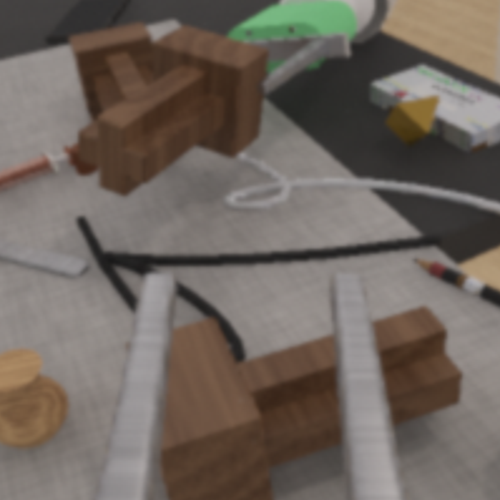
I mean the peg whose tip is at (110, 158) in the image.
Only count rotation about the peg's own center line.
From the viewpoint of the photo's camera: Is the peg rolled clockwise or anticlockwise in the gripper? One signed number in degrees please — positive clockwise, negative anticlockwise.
18
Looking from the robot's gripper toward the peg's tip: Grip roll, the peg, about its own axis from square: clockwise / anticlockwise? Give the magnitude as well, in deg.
anticlockwise, 18°
